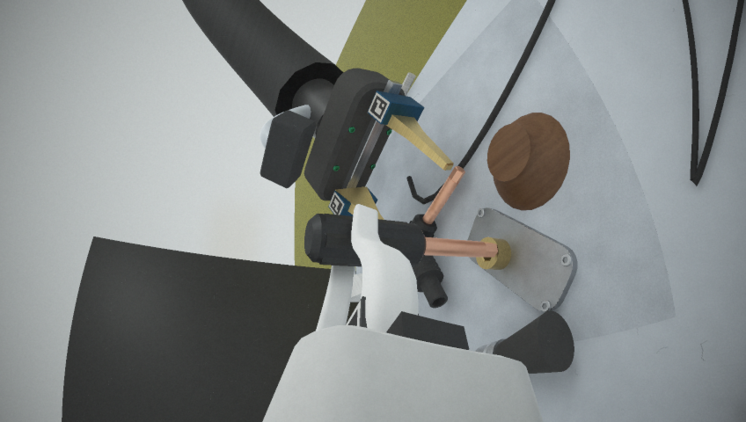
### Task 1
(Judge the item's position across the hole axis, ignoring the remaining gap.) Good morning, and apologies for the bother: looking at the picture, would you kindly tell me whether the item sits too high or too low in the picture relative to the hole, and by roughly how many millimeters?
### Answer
Too high, by 2.3 mm
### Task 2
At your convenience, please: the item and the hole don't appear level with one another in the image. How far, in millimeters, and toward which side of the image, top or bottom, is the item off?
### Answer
Toward the top, 2.3 mm
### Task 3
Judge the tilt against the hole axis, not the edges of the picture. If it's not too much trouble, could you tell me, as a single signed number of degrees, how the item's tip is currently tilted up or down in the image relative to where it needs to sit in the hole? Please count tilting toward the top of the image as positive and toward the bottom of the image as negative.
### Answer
+2°
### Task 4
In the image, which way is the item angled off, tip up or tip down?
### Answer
Tip up
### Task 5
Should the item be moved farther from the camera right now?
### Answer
Yes
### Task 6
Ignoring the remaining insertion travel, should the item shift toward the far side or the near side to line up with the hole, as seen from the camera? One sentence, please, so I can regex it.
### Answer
It should shift toward the far side.
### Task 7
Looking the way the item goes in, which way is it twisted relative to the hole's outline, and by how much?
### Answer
Clockwise, 18°
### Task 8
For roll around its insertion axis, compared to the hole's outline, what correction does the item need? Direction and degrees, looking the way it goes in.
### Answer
Counterclockwise 18°
